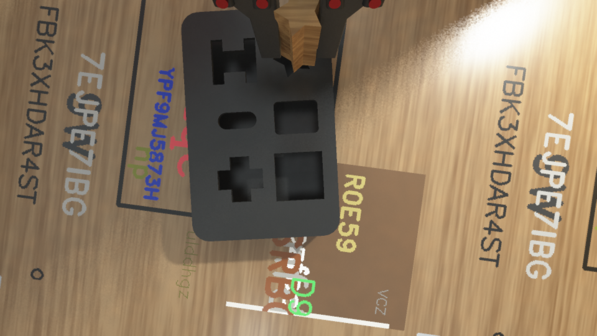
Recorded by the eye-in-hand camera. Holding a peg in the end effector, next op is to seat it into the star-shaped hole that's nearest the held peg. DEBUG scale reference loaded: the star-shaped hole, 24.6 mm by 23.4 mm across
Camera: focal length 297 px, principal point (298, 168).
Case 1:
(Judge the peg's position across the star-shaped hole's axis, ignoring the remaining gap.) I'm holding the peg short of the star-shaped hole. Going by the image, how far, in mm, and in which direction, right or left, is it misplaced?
4.1 mm, right
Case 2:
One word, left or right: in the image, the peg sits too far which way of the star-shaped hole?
right
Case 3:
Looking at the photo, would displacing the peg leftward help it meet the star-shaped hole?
Yes
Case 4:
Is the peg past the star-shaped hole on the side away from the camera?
No
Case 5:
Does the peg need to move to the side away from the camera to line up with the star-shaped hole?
Yes
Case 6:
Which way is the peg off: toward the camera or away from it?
Toward the camera, 6.9 mm.
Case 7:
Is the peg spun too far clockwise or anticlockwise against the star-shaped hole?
clockwise
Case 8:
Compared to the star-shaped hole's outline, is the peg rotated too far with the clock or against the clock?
with
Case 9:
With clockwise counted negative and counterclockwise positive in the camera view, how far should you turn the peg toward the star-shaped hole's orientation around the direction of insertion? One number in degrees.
+3°
